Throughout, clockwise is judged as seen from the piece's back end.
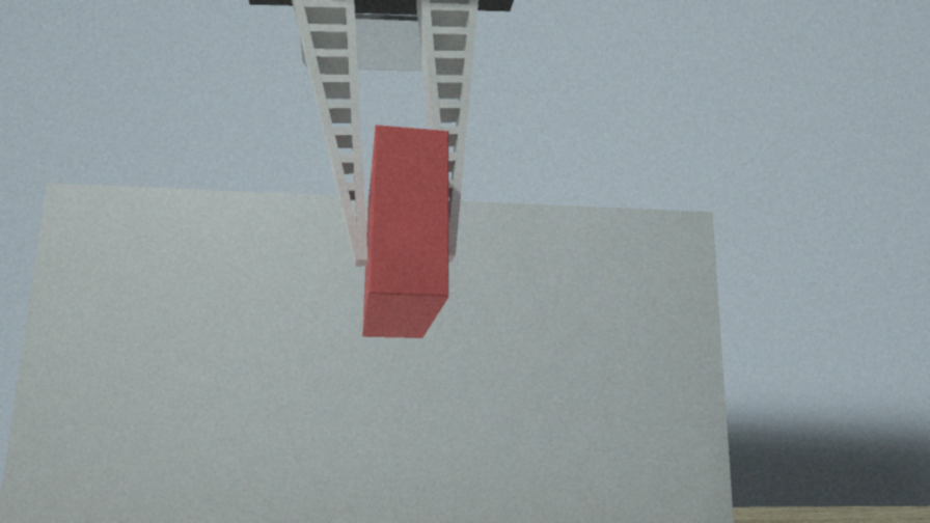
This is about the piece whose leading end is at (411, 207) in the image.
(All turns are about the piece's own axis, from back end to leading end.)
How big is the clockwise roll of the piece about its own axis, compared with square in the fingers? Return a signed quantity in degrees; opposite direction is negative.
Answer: -5
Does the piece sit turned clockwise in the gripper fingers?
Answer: No
